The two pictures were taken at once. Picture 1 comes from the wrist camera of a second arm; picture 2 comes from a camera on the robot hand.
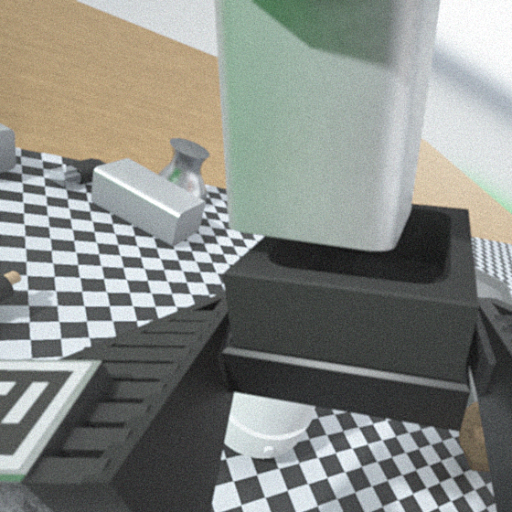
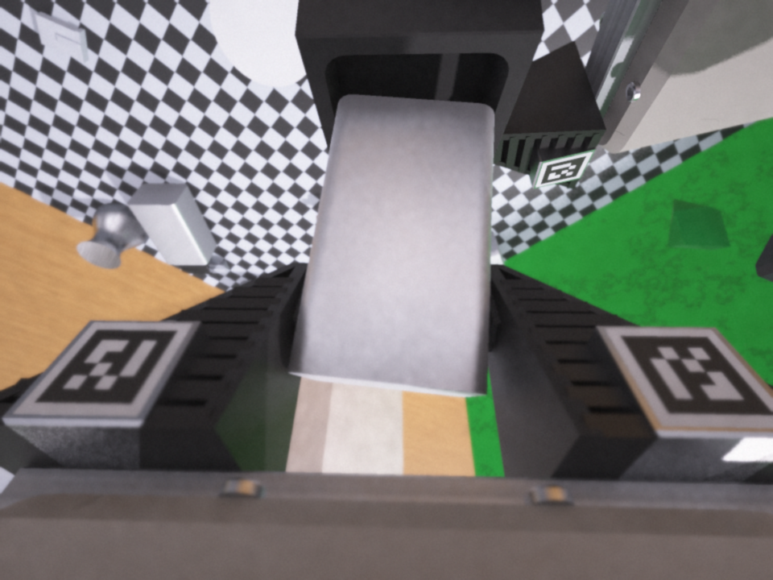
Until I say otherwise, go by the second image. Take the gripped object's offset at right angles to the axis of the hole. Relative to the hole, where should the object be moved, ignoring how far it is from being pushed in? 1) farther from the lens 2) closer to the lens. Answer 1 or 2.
2
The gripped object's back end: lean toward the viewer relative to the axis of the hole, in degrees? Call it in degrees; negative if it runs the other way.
1.7
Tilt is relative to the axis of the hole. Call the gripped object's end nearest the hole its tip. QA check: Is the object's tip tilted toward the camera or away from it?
The tip is tilted 1.7° away from the camera.
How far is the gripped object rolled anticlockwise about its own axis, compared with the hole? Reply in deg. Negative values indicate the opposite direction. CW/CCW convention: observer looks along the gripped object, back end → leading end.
-0.6
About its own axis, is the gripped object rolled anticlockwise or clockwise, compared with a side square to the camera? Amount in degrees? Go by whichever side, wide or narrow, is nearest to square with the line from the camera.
Anticlockwise, 1.4 degrees
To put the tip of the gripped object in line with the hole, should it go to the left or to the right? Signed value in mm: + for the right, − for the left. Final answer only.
0
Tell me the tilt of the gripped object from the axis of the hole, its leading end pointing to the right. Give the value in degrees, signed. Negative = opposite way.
5.2
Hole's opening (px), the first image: (371, 233)
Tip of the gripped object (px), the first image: (332, 217)
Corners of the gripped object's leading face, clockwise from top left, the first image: (219, 229), (295, 193), (412, 208), (391, 254)
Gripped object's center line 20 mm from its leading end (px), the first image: (339, 102)
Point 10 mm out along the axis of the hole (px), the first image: (374, 181)
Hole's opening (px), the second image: (413, 111)
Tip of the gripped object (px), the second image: (413, 141)
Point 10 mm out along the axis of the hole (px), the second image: (414, 146)
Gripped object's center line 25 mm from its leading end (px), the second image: (404, 226)
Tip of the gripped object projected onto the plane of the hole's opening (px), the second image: (413, 134)
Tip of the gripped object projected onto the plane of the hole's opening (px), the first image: (332, 229)
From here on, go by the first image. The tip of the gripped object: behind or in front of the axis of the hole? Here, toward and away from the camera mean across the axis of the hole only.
Behind
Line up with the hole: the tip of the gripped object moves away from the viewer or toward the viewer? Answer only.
Toward
